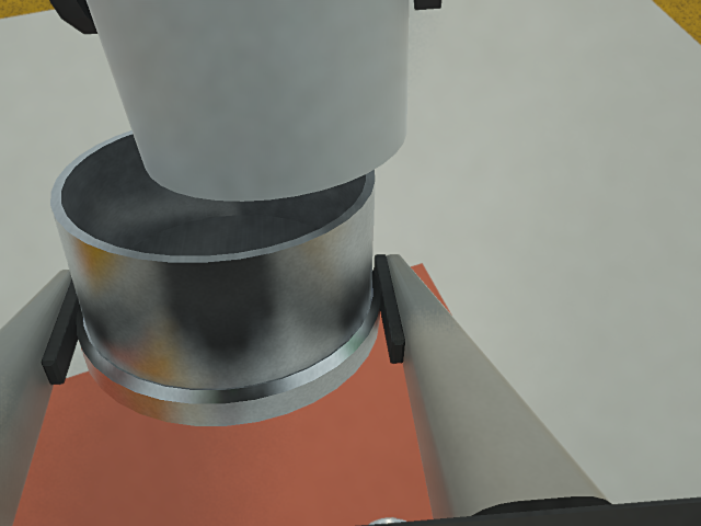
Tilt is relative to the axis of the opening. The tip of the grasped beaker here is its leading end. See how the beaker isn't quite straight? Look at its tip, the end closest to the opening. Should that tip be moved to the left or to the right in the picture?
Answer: Left
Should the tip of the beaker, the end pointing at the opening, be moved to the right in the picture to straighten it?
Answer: No
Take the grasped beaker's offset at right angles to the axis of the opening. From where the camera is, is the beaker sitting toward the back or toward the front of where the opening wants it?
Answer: back
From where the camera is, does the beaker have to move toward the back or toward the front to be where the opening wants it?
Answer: front
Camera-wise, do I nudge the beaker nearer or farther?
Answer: nearer
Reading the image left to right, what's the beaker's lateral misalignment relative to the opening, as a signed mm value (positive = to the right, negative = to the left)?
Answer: +8.7 mm
